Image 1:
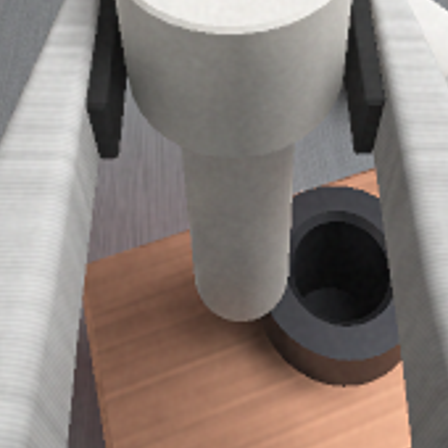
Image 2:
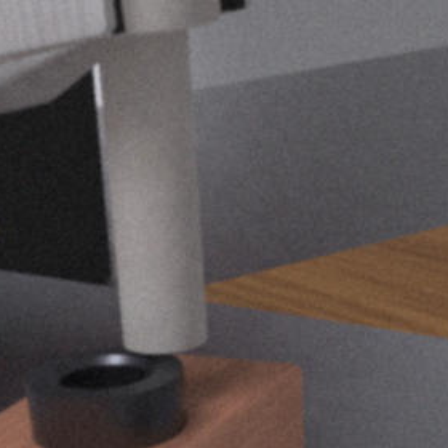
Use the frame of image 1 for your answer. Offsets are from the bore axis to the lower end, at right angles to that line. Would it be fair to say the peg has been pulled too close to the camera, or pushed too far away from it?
pulled
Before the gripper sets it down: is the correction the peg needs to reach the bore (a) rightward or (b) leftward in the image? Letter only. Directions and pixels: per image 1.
a
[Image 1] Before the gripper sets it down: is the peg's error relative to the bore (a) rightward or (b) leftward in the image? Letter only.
b
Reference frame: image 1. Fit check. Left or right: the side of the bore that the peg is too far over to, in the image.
Left
